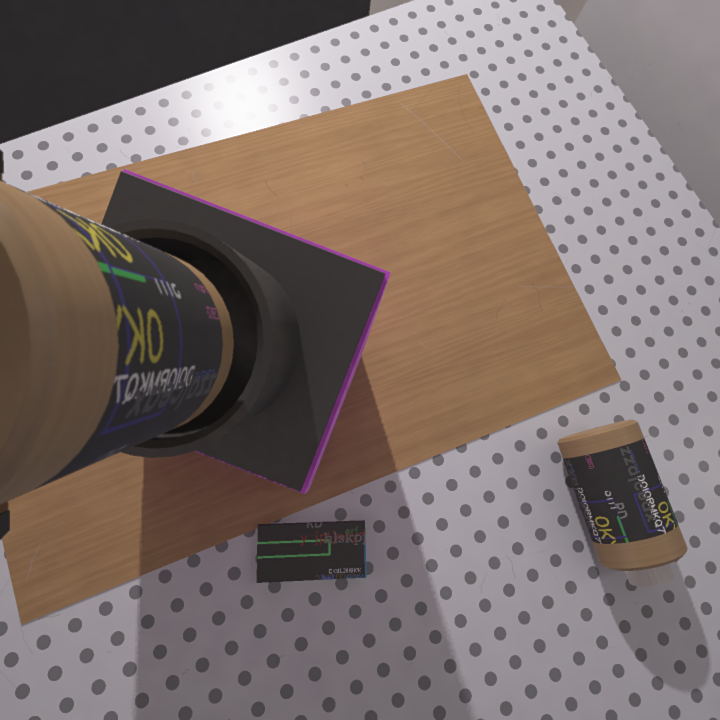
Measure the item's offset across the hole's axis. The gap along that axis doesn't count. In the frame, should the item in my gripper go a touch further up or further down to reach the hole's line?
up

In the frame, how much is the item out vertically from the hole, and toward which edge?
1.0 mm, toward the bottom edge

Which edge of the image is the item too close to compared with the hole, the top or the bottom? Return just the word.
bottom

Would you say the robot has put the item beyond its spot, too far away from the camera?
Yes

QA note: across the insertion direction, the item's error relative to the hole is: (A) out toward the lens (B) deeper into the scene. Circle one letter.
B

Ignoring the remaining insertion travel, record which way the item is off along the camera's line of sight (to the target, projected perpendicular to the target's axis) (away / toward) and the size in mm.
Away, 1.1 mm
